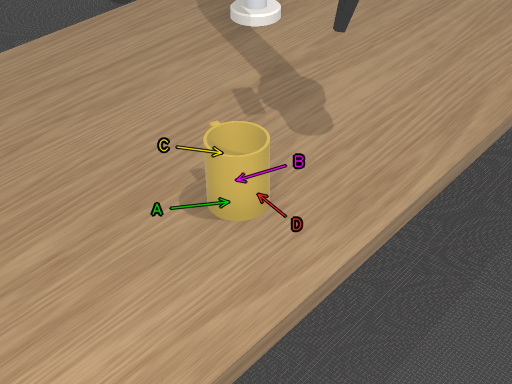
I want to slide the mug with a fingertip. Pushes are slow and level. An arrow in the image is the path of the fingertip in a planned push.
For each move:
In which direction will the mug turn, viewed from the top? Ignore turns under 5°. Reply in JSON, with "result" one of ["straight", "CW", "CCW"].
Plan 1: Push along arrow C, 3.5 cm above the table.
{"result": "CW"}
